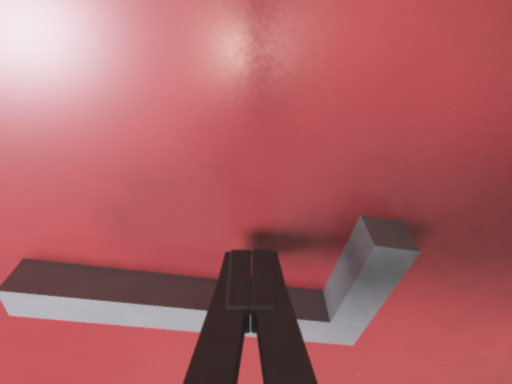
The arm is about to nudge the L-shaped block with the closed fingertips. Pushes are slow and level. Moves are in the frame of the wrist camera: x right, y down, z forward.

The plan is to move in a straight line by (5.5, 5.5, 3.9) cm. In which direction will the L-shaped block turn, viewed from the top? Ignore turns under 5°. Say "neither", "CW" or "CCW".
CW

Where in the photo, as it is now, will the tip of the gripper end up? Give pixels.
(352, 346)

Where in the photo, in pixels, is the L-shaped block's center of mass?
(233, 297)

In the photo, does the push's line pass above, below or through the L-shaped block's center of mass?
Above it
